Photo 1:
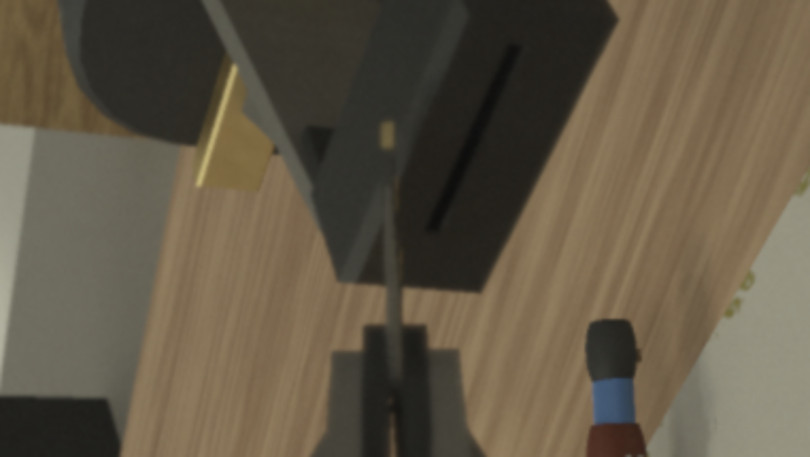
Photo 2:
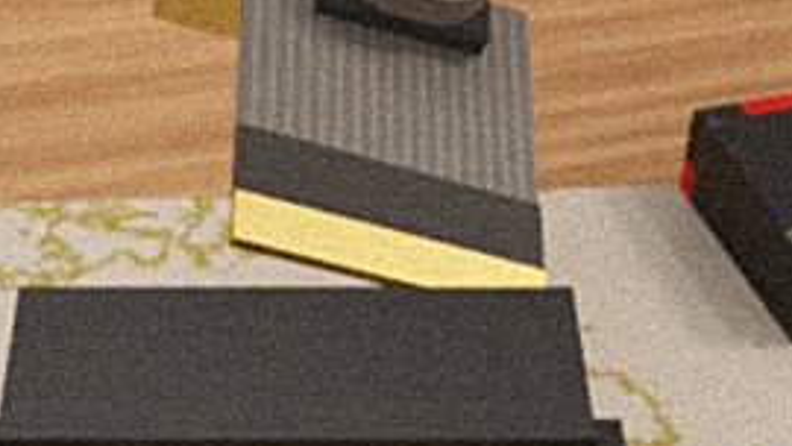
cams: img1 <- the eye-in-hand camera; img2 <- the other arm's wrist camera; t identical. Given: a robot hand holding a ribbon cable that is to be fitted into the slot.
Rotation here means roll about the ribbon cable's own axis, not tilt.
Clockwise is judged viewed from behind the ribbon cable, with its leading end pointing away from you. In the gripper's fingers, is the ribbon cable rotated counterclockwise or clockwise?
Counterclockwise
